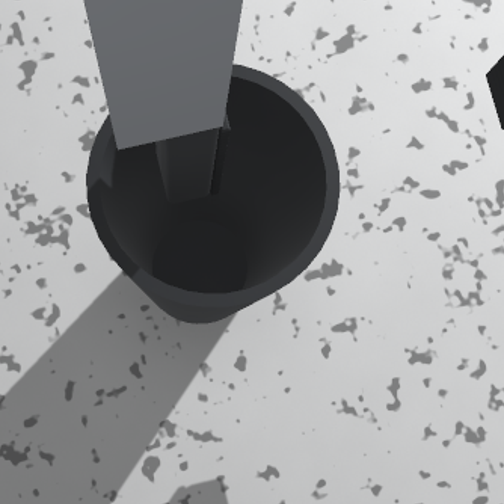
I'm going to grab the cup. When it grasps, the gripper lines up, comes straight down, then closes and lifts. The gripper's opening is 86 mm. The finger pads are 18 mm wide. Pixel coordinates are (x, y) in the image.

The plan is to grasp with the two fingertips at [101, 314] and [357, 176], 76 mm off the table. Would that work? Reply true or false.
true
